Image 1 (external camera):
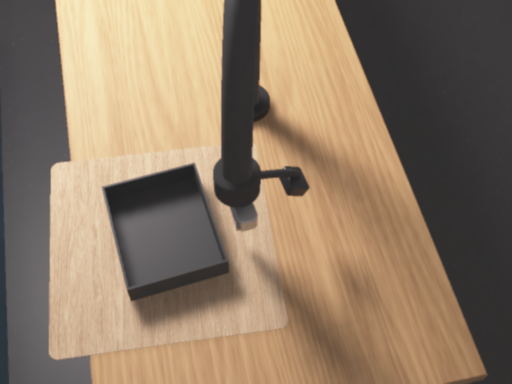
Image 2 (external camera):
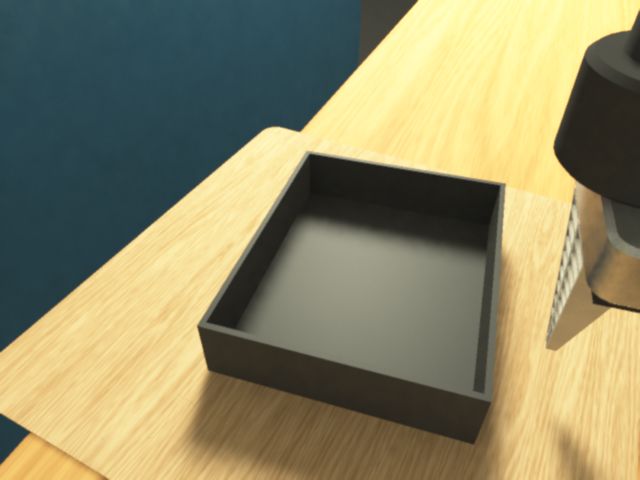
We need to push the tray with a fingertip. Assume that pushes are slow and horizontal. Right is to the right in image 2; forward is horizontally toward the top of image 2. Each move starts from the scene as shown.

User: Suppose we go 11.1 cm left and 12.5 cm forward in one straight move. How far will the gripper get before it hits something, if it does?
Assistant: About 3.6 cm

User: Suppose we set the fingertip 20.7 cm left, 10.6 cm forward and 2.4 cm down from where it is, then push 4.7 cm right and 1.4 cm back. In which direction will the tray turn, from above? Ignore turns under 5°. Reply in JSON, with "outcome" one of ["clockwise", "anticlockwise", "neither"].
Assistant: {"outcome": "neither"}

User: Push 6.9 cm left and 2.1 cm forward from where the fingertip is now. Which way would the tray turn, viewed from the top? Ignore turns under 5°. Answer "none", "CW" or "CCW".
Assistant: CW

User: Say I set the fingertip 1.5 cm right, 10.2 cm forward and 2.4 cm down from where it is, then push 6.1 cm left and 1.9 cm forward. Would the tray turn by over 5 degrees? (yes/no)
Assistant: yes

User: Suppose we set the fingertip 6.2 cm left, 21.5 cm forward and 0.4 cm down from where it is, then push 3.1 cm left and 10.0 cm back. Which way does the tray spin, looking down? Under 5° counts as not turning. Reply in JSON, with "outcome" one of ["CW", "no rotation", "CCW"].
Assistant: {"outcome": "no rotation"}

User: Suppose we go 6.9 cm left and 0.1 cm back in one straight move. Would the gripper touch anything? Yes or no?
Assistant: Yes

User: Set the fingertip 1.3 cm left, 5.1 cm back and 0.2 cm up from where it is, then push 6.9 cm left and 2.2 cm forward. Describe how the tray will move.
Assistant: It slides, and turns clockwise by about 10° (seen from above).

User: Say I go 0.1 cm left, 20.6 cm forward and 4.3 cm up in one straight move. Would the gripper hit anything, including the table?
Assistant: No

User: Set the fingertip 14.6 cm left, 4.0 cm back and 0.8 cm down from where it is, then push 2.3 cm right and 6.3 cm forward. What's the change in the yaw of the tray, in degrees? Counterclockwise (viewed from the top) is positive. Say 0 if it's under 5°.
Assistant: 0

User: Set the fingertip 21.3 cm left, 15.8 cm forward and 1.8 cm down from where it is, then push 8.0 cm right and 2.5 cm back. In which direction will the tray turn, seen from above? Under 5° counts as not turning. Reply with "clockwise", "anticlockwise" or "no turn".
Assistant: clockwise

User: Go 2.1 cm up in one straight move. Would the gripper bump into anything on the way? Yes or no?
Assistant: No

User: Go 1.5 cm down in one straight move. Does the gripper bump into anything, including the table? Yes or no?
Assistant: No

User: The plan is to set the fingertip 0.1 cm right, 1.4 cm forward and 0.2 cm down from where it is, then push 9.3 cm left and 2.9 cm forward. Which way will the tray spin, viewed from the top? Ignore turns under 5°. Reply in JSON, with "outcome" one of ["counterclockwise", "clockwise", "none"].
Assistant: {"outcome": "clockwise"}
